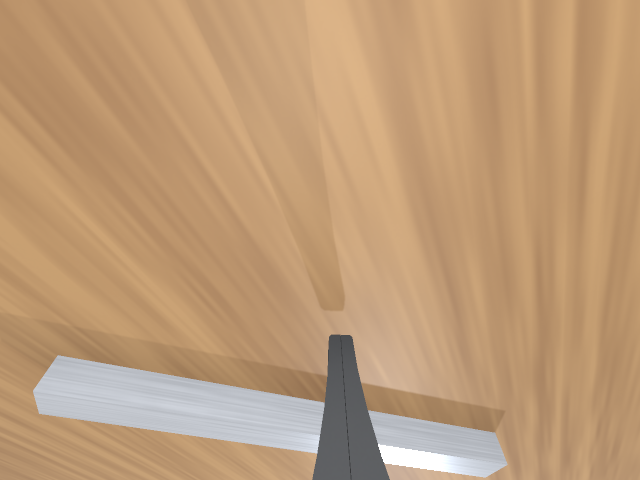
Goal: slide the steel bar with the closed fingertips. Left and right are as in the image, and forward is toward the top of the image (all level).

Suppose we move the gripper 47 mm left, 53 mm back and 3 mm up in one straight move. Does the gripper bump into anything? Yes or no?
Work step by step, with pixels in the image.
Path of the gripper's tip: [340, 338] to [226, 422]
Height above the table: 5 mm to 8 mm
After 52 mm, a finger hits the steel bar at [239, 423].
Answer: Yes
